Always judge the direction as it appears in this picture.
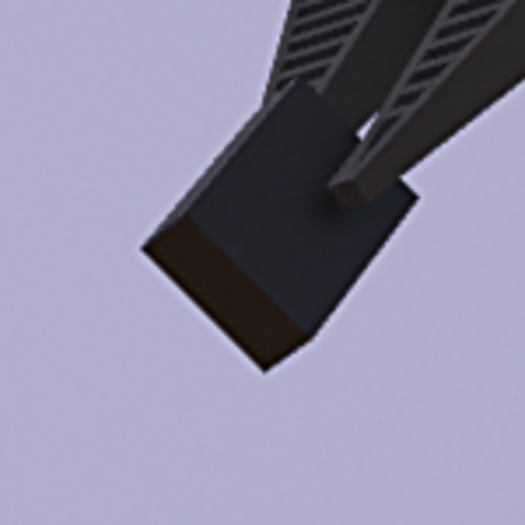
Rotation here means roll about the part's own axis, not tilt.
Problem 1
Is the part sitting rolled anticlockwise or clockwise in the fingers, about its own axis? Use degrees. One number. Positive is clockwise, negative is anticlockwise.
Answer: -17
